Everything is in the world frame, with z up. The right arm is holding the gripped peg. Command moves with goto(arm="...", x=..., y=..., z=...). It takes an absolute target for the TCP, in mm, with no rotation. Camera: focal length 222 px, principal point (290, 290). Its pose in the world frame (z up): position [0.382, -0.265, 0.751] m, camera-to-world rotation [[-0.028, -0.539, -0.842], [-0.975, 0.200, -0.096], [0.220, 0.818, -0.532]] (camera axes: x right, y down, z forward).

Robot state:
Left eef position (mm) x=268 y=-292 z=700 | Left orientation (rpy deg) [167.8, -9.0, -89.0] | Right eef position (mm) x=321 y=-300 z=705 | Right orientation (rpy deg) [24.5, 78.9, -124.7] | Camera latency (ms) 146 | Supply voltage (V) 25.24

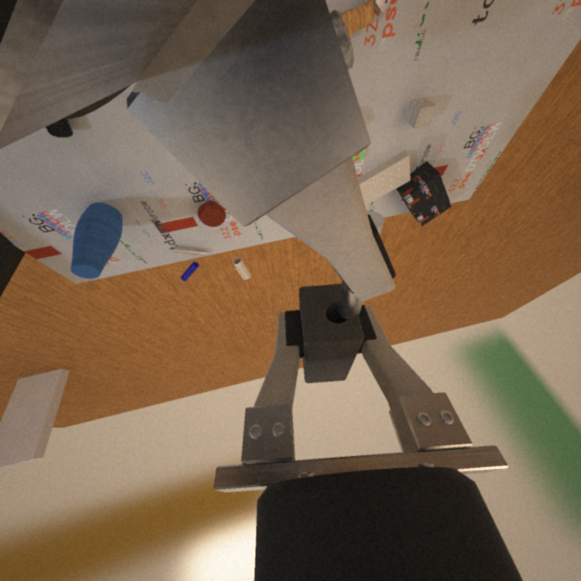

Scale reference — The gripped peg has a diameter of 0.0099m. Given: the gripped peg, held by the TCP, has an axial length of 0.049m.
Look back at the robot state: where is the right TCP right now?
x=321 y=-300 z=705

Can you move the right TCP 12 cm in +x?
goto(arm="right", x=441, y=-300, z=705)
